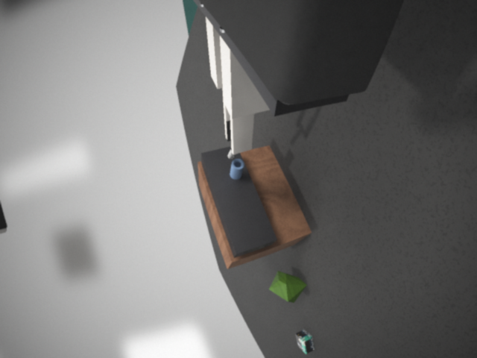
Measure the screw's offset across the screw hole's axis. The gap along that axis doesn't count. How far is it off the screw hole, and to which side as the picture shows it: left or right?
7 mm to the left
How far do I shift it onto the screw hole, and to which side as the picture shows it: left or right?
7 mm to the right
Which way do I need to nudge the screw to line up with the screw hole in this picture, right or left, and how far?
Right, 7 mm
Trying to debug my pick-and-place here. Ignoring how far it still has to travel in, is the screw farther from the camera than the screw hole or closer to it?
Farther
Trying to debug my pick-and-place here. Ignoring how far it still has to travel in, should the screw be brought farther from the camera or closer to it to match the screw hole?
Closer
